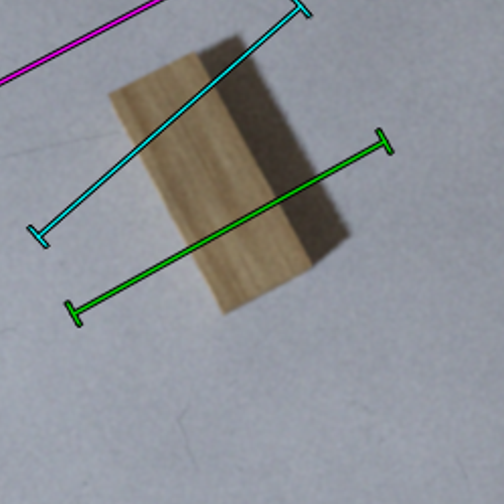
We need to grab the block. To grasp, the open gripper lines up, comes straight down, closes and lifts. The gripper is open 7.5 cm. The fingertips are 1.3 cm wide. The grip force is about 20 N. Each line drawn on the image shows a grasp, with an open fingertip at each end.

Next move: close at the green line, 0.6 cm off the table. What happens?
It's held firmly, and lifts cleanly.
